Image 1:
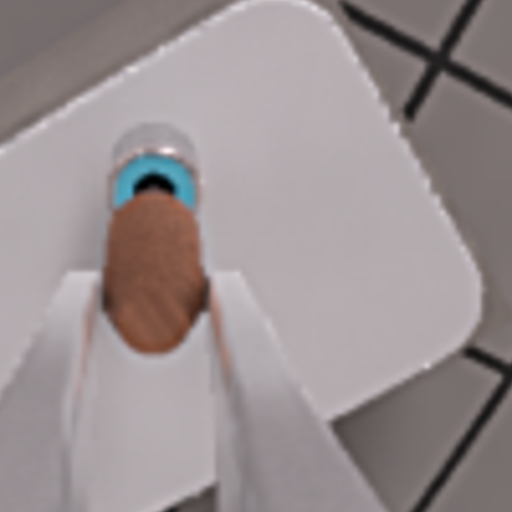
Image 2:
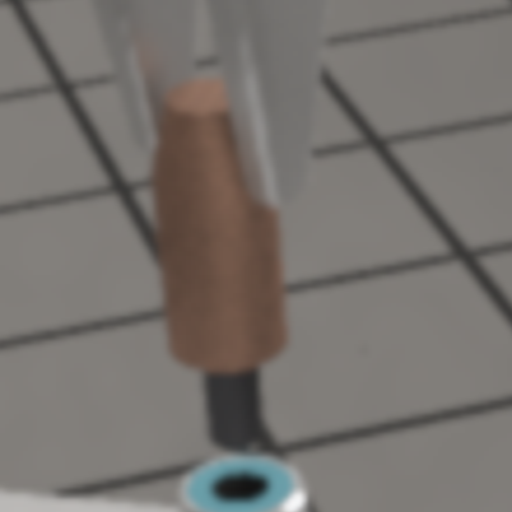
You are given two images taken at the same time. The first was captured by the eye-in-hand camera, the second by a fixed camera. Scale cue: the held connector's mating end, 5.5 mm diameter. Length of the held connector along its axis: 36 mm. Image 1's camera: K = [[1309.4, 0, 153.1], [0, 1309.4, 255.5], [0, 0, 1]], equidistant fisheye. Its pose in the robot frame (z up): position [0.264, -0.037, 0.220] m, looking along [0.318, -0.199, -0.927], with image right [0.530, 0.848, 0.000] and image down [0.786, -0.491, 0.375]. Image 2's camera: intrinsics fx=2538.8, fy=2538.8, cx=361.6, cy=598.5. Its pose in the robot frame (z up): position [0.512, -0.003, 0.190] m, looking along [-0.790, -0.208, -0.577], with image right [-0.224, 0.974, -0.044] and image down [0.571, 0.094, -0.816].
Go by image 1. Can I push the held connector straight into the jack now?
Yes. It's lined up and straight, so slide it straight in.
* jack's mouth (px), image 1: [154, 193]
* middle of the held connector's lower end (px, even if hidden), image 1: [153, 205]
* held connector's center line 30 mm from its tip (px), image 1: [153, 301]
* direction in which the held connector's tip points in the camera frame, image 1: [0.00, -0.38, 0.93]
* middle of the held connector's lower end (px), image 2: [236, 441]
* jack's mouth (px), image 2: [240, 487]
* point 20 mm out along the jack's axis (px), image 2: [225, 306]
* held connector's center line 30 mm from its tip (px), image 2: [211, 156]
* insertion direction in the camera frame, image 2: [0.04, 0.82, 0.58]
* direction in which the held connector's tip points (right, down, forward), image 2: [0.05, 0.81, 0.58]
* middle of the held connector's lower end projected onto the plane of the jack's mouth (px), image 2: [240, 486]
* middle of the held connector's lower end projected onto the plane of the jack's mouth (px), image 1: [153, 192]

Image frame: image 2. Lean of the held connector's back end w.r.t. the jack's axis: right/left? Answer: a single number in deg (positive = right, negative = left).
0

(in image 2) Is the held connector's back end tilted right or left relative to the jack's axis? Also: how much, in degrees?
0°
